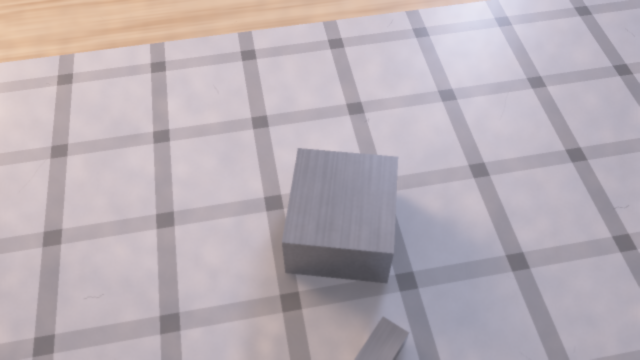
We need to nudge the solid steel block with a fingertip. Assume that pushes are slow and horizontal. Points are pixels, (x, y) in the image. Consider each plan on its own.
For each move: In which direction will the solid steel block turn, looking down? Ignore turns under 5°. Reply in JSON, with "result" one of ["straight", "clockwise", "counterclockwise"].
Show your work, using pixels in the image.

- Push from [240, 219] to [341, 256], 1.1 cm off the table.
Center of mass: [341, 214]
Looking along the push, its line passes 1.6 cm right of the center of mass.
Pushing on the right turns it counterclockwise.
Answer: {"result": "counterclockwise"}

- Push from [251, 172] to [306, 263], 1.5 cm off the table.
Center of mass: [341, 214]
Looking along the push, its line passes 2.1 cm right of the center of mass.
Pushing on the right turns it counterclockwise.
Answer: {"result": "counterclockwise"}
